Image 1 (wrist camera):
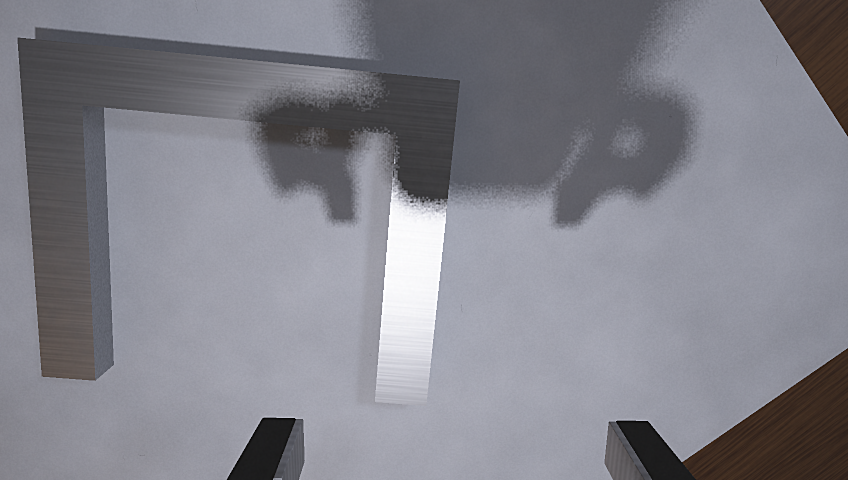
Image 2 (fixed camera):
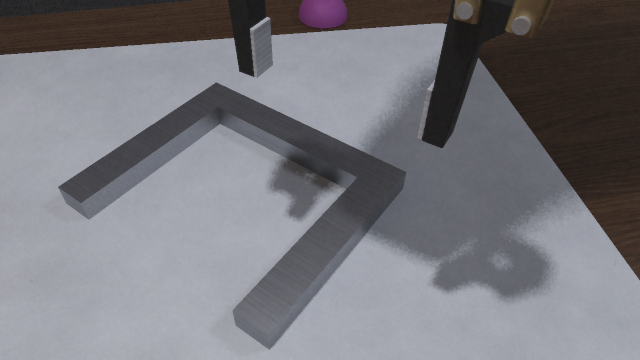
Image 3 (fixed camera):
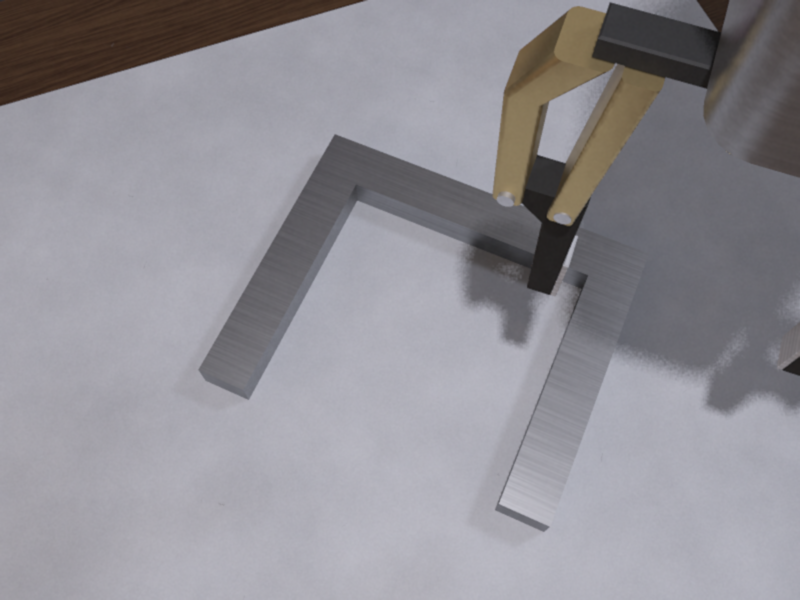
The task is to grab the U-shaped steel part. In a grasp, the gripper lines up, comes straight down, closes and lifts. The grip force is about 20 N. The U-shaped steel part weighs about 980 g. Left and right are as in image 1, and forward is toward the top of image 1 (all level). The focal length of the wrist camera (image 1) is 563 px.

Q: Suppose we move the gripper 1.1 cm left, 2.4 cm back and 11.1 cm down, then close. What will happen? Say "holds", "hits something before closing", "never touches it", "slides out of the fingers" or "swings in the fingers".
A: swings in the fingers
